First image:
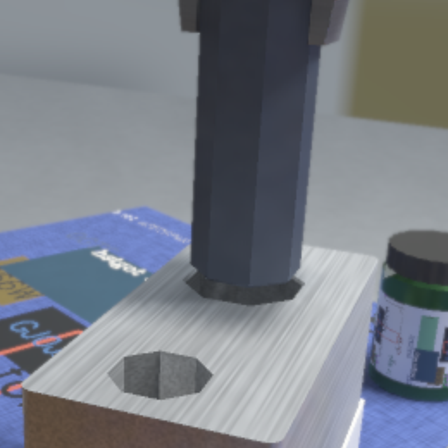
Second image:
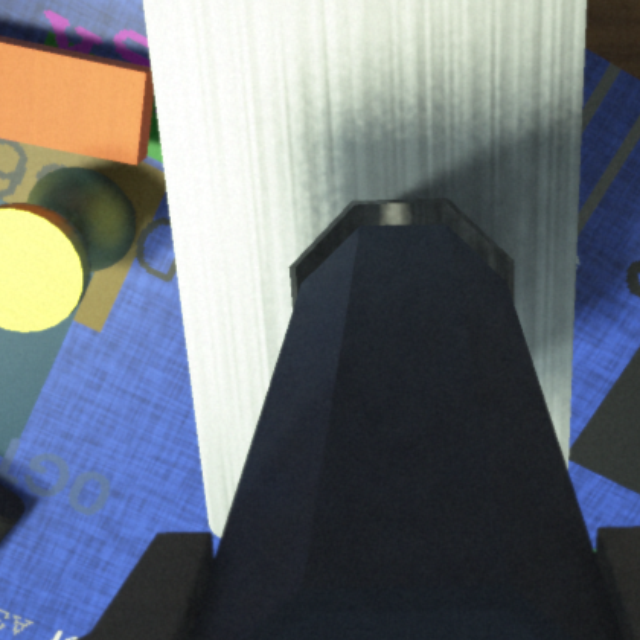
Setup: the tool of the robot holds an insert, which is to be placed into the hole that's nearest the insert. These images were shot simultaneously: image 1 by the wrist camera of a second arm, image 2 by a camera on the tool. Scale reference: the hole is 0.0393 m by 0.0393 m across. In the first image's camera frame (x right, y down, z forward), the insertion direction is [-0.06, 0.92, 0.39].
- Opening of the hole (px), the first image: (244, 281)
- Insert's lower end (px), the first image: (245, 268)
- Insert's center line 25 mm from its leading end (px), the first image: (249, 201)
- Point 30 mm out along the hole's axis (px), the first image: (249, 200)
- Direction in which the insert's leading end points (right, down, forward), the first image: [-0.06, 0.92, 0.39]
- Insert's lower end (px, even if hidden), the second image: (404, 320)
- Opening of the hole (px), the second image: (403, 307)
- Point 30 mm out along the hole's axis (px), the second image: (403, 376)
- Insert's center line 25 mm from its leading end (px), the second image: (405, 379)
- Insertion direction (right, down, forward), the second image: [-0.03, -0.35, 0.93]
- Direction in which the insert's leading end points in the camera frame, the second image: [-0.03, -0.35, 0.93]
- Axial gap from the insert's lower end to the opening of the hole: 4.7 mm
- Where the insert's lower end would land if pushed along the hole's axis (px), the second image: (404, 311)
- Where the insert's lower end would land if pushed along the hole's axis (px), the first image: (244, 280)
